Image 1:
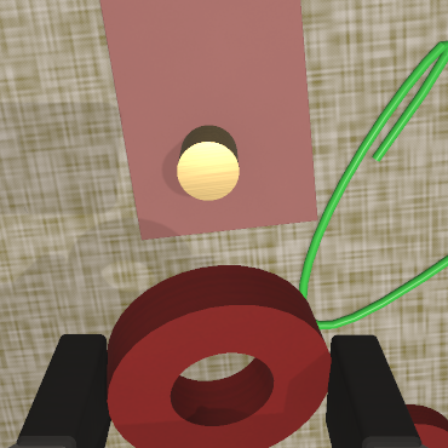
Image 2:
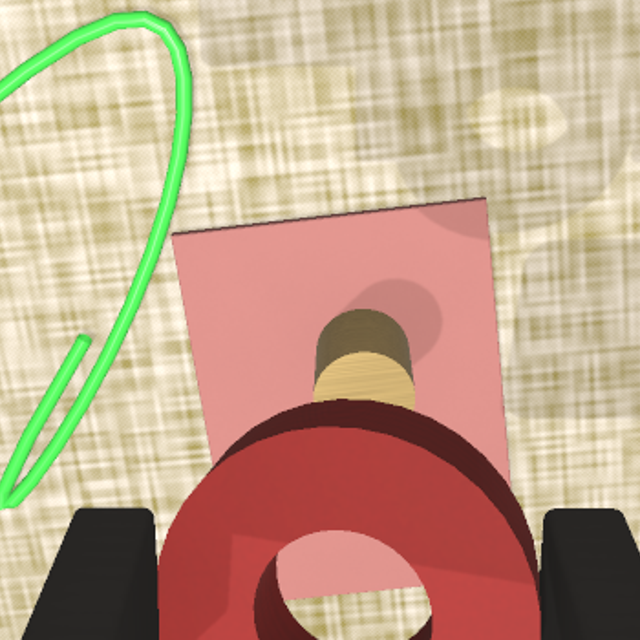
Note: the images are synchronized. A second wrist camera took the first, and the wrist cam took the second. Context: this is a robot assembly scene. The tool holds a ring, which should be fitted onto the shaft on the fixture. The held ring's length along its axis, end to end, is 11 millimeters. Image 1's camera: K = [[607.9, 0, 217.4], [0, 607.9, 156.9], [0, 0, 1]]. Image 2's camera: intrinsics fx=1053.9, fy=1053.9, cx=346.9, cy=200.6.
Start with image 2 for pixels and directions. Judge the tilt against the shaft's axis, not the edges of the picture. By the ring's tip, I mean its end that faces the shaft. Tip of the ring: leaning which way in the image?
Right

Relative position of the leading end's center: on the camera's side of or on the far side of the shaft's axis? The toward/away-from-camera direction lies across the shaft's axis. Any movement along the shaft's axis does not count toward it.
camera's side

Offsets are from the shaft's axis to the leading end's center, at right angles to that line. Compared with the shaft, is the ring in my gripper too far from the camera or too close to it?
It's too close to the camera.

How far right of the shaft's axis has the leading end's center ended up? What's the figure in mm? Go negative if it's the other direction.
-1.6

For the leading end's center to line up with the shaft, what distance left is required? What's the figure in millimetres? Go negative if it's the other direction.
-1.6

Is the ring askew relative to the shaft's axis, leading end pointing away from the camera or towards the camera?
away

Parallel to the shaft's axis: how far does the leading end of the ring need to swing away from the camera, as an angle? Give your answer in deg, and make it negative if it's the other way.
-12
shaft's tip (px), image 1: (208, 171)
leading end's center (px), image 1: (213, 346)
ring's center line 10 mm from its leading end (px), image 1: (222, 388)
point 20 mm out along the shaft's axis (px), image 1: (207, 196)
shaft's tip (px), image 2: (364, 398)
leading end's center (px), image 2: (357, 573)
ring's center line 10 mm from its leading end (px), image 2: (342, 615)
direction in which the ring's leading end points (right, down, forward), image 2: [0.16, -0.10, 0.98]
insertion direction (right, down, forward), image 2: [0.00, -0.30, 0.95]
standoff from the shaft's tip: 66.6 mm
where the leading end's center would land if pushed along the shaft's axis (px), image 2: (353, 329)
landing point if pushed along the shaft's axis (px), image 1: (214, 213)

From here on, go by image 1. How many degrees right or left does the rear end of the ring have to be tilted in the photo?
10° left.

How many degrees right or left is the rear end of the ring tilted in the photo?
10° right.
